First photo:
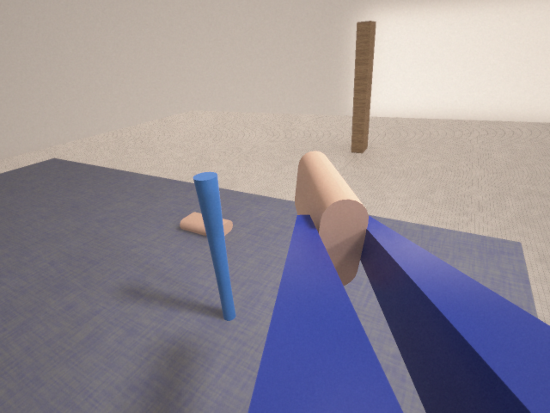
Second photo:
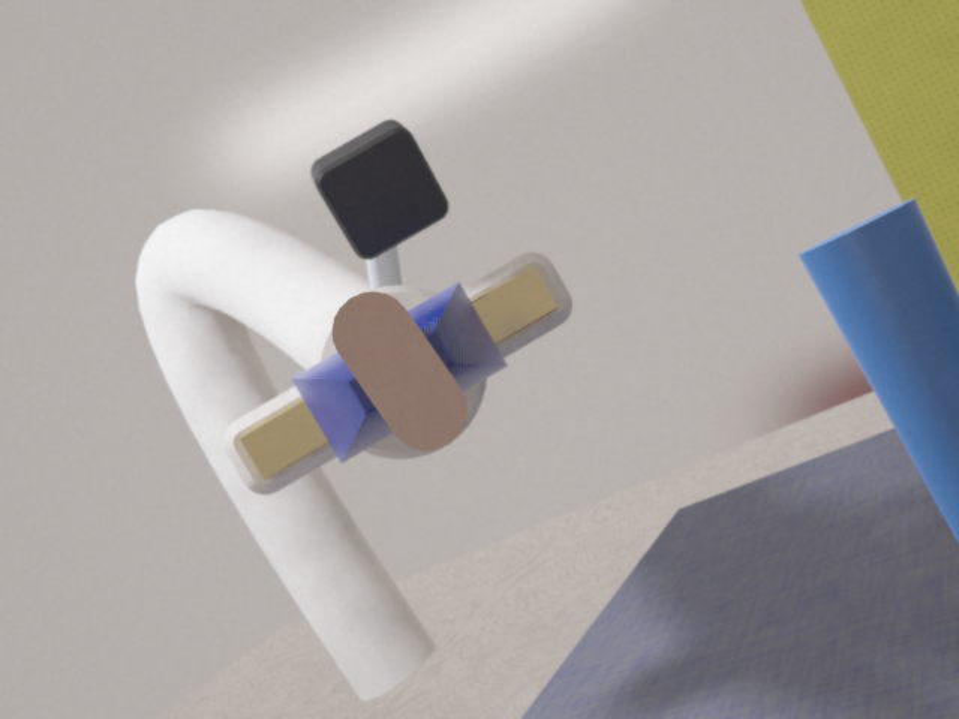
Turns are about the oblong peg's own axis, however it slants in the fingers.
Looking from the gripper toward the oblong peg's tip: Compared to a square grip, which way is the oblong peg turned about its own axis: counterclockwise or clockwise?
Clockwise

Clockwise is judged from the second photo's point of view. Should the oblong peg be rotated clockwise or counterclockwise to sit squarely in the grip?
Clockwise

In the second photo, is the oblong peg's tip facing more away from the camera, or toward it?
Toward

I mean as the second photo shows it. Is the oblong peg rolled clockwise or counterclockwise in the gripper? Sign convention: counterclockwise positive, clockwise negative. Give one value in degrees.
4.3

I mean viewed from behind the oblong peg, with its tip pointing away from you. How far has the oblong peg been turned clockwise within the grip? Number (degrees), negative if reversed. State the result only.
4.3

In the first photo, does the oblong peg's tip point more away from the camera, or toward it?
Away
